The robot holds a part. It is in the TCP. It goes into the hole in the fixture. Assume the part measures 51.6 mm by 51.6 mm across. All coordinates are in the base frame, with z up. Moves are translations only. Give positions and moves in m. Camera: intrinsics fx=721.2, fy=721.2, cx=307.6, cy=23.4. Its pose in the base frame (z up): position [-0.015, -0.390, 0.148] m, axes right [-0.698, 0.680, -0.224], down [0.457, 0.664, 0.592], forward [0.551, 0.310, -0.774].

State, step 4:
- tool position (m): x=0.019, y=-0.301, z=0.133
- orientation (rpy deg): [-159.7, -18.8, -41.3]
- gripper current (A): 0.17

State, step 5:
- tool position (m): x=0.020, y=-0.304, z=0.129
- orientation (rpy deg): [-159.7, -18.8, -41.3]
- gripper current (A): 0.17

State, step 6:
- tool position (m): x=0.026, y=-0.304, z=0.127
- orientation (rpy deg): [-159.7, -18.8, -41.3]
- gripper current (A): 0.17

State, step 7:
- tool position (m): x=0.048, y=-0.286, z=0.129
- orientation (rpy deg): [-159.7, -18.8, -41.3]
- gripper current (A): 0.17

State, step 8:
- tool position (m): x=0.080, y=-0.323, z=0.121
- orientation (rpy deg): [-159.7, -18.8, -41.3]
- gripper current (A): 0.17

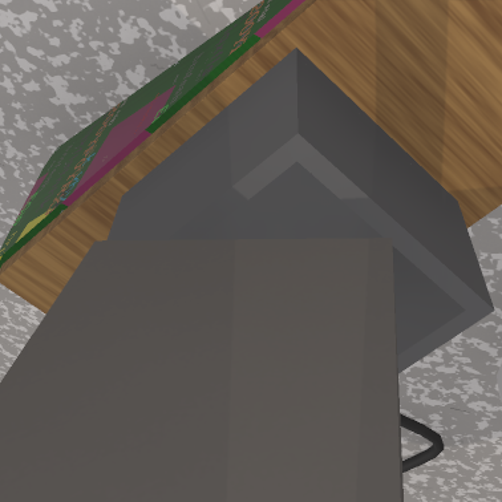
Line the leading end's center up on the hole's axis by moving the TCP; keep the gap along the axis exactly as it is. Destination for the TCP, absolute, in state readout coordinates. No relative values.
x=0.080, y=-0.313, z=0.121
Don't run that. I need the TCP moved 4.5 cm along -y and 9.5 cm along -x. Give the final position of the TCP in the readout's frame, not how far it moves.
x=-0.015, y=-0.368, z=0.121
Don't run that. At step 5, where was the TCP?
x=0.020, y=-0.304, z=0.129
